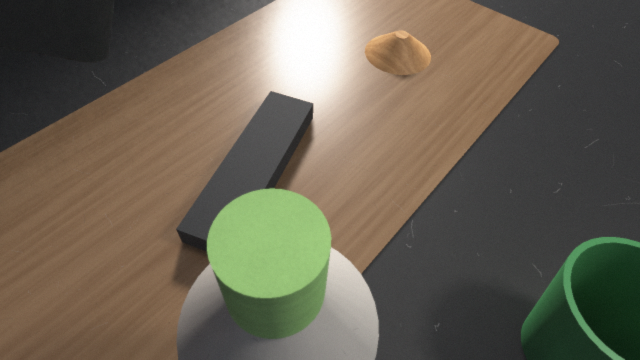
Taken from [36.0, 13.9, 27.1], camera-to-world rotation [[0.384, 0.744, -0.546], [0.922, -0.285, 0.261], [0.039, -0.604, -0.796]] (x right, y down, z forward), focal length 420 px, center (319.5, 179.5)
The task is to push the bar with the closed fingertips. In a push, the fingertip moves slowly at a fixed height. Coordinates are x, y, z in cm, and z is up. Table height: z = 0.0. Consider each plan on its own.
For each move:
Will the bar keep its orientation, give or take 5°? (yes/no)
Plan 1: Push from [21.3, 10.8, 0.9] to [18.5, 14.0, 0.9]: yes
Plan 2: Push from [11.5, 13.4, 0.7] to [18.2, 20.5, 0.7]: no
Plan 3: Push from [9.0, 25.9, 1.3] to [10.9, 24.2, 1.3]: yes
